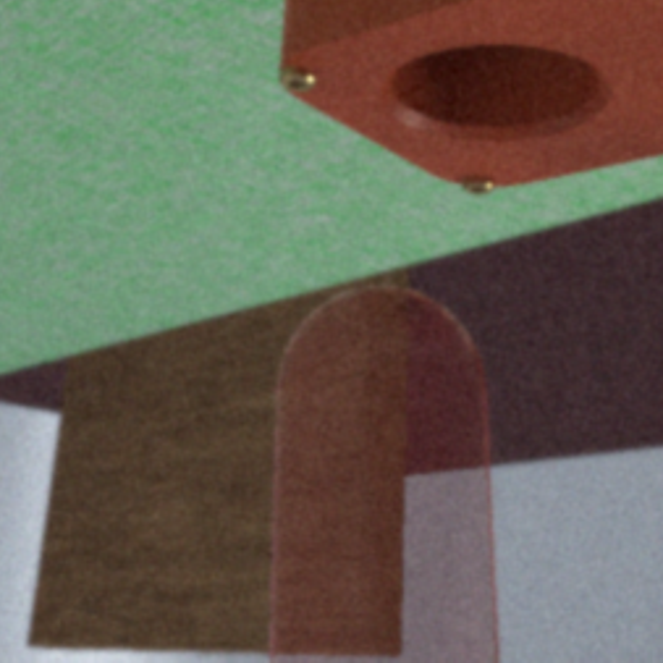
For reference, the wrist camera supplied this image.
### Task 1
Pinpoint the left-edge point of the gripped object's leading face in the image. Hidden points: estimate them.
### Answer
(360, 291)
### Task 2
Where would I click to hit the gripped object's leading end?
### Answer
(380, 290)
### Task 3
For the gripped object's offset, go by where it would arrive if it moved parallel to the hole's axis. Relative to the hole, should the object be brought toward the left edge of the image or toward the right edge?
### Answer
It should be brought toward the right edge.
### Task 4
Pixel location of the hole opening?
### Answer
(494, 96)
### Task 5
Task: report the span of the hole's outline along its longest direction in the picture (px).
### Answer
208 px
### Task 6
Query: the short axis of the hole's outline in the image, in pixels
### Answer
87 px
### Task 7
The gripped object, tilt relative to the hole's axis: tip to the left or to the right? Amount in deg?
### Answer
Left, 2 deg
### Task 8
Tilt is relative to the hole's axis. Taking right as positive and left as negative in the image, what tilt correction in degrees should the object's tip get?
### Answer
2°
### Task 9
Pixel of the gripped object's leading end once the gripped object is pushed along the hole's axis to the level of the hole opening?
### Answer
(385, 94)
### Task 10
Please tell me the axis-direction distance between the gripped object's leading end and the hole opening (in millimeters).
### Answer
30.2 mm
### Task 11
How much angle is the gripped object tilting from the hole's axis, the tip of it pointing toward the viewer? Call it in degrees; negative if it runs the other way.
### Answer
+1
